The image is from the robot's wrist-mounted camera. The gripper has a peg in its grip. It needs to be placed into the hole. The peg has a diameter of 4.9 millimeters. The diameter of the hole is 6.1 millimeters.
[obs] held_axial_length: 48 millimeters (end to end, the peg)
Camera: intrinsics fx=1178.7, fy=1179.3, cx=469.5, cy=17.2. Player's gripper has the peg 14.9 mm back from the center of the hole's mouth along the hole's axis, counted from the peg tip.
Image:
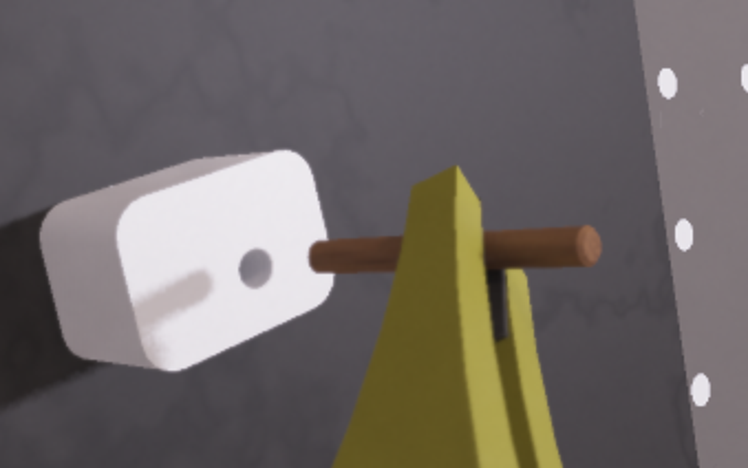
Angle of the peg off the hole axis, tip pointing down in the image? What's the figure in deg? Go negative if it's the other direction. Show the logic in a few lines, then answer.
Tip at (317, 257)
30 mm back along its center line: (474, 250)
If it were straight, that would be at (460, 258)
The difference has a component of 8.5 px up in the image
At about 7.95 px/mm, that's 8.5 / 7.95 = 1.1 mm
Its rear end leans asin(1.1 / 30) = 2° that way, so its tip points down in the image
=> +2

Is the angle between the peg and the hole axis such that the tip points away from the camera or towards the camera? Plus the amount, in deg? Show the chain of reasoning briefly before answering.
If it were straight, the peg would be seen about 37° from end-on
It's seen about 42° from end-on
Its rear end leans 42 - 37 = 5° away from the camera, so its tip points towards the camera
=> towards, 5°

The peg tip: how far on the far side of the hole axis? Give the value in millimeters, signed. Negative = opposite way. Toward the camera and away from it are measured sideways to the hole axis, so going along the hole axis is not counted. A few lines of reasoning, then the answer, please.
Tip at (317, 257), hole at (256, 268)
Gap along the axis ≈ 14.9 mm
Pushed straight in, it lands at (258, 256)
Its miss has a component of 1.2 px away from the camera
Scale that way ≈ 5.43 px/mm
Offset = 1.2 / 5.43 = 0.2 mm
=> +0.2
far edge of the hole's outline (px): (272, 269)
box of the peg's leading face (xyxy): [307, 244, 326, 270]
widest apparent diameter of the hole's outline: 41 px
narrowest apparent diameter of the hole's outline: 33 px
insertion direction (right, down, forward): [-0.70, 0.13, 0.70]
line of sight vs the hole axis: 34°
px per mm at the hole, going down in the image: 6.7
